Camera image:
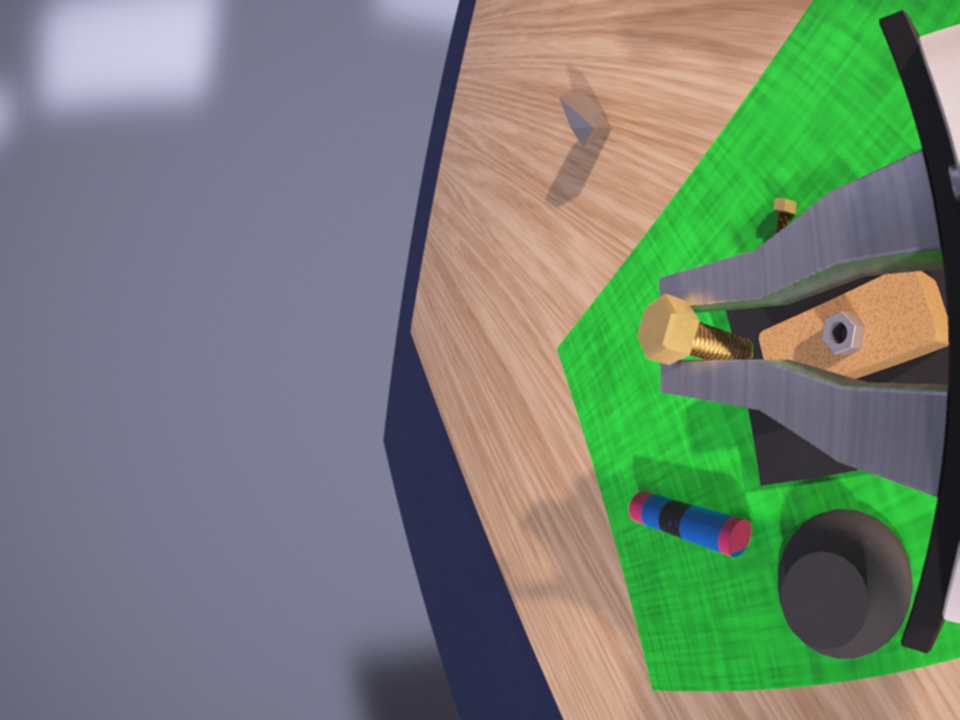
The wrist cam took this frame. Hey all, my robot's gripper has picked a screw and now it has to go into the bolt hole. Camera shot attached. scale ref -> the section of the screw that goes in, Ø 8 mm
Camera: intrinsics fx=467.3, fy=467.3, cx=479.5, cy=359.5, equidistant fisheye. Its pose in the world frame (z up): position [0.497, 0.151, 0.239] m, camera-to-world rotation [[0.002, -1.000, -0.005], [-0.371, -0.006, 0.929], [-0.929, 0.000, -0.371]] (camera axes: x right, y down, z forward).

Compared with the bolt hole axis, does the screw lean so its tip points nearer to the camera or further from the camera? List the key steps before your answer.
If it were straight, the screw would be seen about 36° from end-on
It's seen about 47° from end-on
Its back end leans 47 - 36 = 11° further from the camera, so its tip points nearer to the camera
Answer: Nearer
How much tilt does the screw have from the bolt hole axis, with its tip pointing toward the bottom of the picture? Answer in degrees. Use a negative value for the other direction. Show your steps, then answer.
Tip at (742, 354)
20 mm back along its center line: (680, 333)
If it were straight, that would be at (688, 353)
The difference has a component of 18.9 px toward the top of the picture
At about 4.67 px/mm, that's 18.9 / 4.67 = 4.0 mm
Its back end leans asin(4.0 / 20) = 12° that way, so its tip points toward the bottom of the picture
Answer: +12
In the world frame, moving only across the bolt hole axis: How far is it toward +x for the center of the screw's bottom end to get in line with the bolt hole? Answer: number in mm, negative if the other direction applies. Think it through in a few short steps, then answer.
Move toward the bottom of the picture ≈ -8.0 mm, along [-1.00, 0.07, 0.00]
Move further from the camera ≈ 12.3 mm, along [0.07, 1.00, 0.00]
x: -8.0 × -1.0 + 12.3 × 0.07 = 8.9 mm
Answer: +8.9
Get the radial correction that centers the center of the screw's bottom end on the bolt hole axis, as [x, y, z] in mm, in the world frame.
[8.9, 11.7, 0.0]
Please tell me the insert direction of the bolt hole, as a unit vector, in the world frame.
[0.00, 0.00, -1.00]
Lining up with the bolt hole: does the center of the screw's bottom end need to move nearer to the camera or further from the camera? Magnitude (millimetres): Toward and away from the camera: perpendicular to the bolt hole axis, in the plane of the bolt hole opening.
12.3 mm further
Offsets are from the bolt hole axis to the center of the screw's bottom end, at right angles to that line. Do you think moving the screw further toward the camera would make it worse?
Yes
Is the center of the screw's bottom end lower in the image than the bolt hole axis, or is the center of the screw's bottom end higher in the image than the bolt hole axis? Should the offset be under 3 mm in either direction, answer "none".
Lower
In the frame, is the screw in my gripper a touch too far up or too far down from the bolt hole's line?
down
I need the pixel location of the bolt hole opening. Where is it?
(837, 332)
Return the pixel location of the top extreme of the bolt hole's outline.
(838, 321)
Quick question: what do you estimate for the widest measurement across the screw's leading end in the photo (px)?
32
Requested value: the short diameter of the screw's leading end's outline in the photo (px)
21
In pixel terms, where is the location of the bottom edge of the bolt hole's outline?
(837, 343)
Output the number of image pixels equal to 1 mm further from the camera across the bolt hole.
2.2
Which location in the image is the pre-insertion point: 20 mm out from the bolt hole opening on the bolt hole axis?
(816, 330)
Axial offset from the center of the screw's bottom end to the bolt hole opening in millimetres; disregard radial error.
83.8 mm
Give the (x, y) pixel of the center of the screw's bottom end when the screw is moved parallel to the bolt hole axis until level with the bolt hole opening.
(864, 356)
